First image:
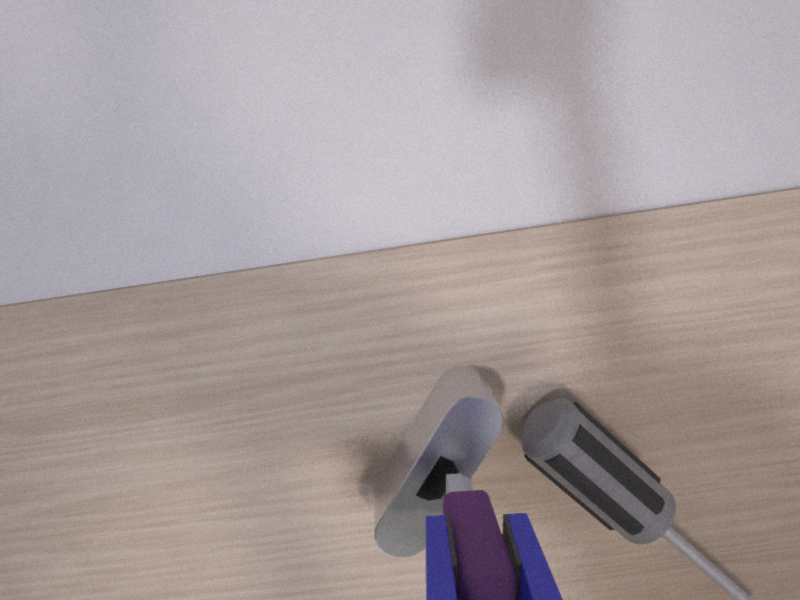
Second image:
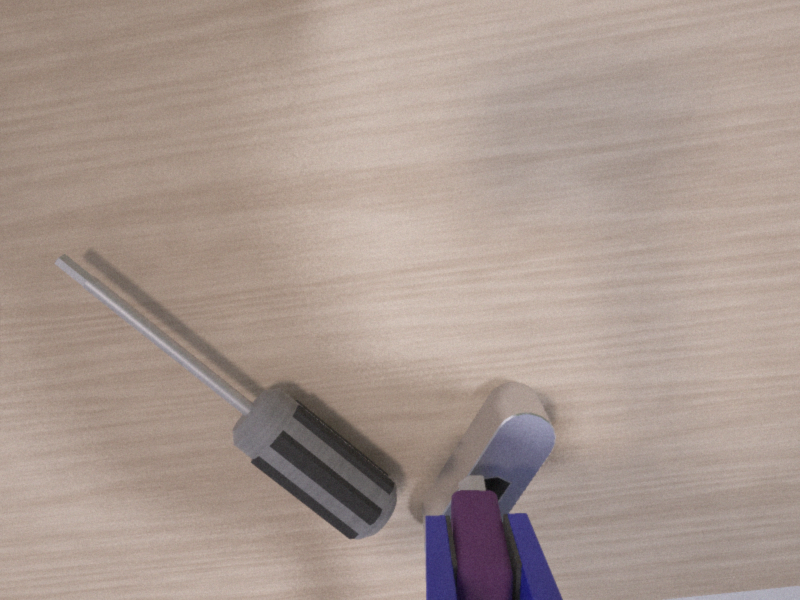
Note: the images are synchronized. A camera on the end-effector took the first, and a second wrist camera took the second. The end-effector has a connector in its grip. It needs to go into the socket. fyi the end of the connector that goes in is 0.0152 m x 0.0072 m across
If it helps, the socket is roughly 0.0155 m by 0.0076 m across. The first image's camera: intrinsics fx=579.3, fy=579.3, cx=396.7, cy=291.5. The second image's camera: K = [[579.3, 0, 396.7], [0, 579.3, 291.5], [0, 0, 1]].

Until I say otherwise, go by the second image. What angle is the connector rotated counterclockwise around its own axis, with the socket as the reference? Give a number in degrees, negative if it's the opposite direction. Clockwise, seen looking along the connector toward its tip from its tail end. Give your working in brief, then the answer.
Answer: Across its tip, its midline runs from [458, 497] to [482, 497]
Matched to the socket, that would run from [459, 492] to [481, 502]
So it's rolled about 29° counterclockwise
=> 29

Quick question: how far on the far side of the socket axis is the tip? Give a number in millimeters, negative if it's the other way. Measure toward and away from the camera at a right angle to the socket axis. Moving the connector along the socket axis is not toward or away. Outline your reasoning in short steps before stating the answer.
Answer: The second image: tip at [470, 497], socket at [486, 497]
The first image: tip at [457, 494], socket at [438, 480]
Let g be the gap along the axis, d the offset away from the second image's camera, and s the offset to the right in the second image
s ≈ -4.7 mm
In the second image it looks -0.8 mm out along the axis: 0.6 g + 0.8 d + 0.02 s = -0.8
In the first image it looks 4.9 mm out along the axis: 0.6 g - 0.8 d + 0.03 s = 4.9
Solving: g = 3.6 mm, d = -3.6 mm
=> -3.6

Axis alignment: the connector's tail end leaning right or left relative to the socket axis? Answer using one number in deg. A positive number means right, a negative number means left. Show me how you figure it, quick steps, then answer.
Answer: Tip at [470, 497]
30 mm back along its center line: [479, 571]
If it were straight, that would be at [483, 573]
The difference has a component of 3.4 px left
At about 4.05 px/mm, that's 3.4 / 4.05 = 0.8 mm
Its tail end leans asin(0.8 / 30) = 2° that way, so its tip points right
=> -2
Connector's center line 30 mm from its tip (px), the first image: [478, 574]
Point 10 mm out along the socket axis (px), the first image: [442, 502]
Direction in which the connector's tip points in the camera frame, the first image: [-0.07, -0.32, 0.94]
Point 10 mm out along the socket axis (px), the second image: [491, 519]
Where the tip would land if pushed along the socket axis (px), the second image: [469, 490]
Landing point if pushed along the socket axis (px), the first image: [456, 487]

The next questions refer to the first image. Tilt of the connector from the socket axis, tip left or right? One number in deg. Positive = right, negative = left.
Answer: -2

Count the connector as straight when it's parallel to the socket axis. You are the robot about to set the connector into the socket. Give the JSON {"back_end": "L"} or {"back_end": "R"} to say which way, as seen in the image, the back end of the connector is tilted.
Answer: {"back_end": "R"}
